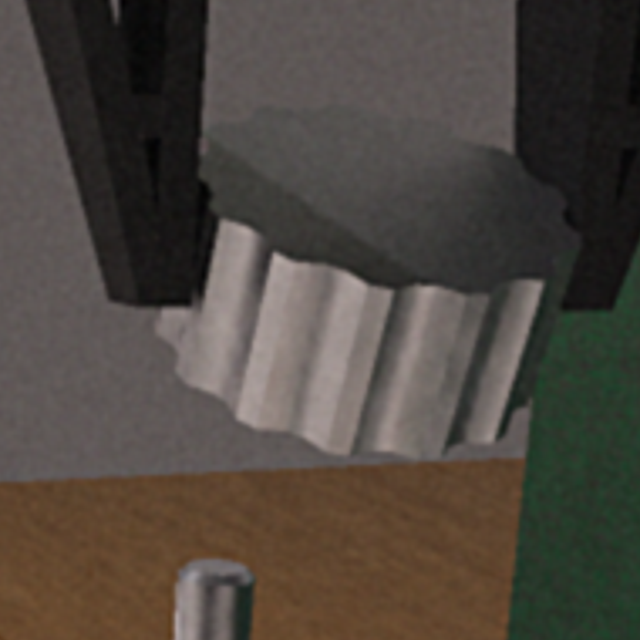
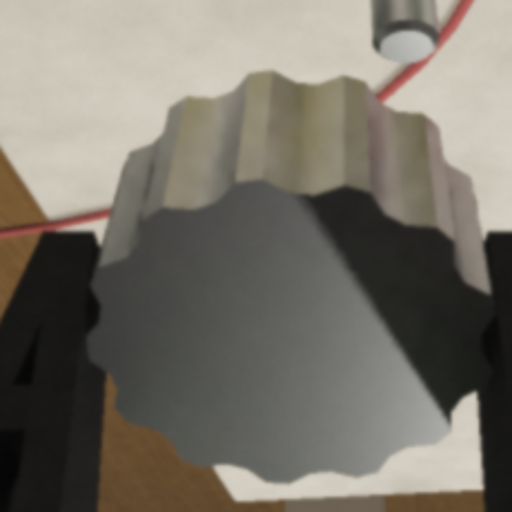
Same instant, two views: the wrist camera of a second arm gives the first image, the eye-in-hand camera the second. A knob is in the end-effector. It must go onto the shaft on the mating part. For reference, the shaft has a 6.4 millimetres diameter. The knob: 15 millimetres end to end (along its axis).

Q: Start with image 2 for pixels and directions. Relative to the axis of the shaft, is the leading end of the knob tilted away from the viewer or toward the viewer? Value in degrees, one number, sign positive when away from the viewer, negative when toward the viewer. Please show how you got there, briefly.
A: If it were straight, the knob would be seen about 60° from end-on
It's seen about 39° from end-on
Its rear end leans 60 - 39 = 21° toward the viewer, so its leading end points away from the viewer
Final answer: 21

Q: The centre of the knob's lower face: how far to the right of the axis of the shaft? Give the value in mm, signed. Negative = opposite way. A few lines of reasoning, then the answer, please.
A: Leading end at (295,224), shaft at (406,47)
Gap along the axis ≈ 17.4 mm
Pushed straight on, it lands at (295,64)
Its miss has a component of 111.7 px to the left
Scale that way ≈ 10.55 px/mm
Offset = 111.7 / 10.55 = 10.6 mm
Final answer: -10.6

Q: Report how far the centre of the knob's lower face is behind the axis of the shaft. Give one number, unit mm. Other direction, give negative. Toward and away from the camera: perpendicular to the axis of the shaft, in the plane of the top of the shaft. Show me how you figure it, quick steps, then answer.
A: Image 2: leading end at (295,224), shaft at (406,47)
Image 1: leading end at (343,352), shaft at (217,567)
Let g be the gap along the axis, d the offset away from image 2's camera, and s the offset to the right in image 2
s ≈ -10.6 mm
In image 2 it looks 14.5 mm out along the axis: 0.79 g + 0.62 d + 0.04 s = 14.5
In image 1 it looks 18.2 mm out along the axis: 0.97 g + 0.24 d - 0.09 s = 18.2
Solving: g = 17.3 mm, d = 2.1 mm
Final answer: 2.1

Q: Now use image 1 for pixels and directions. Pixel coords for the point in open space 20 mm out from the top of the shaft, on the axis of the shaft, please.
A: (232,326)

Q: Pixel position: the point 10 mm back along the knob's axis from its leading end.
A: (371,245)

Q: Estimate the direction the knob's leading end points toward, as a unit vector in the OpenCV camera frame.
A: [-0.14, 0.76, 0.64]

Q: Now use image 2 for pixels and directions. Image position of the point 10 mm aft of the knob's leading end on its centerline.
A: (291,303)

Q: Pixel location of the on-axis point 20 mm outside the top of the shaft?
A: (420,235)

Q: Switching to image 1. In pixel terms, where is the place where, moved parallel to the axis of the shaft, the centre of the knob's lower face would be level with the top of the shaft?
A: (327,557)

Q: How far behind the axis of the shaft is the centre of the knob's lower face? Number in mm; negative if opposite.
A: 5.6

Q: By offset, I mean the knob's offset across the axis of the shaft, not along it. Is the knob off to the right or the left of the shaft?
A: It's off to the right.

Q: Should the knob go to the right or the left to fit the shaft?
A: It should go to the left.
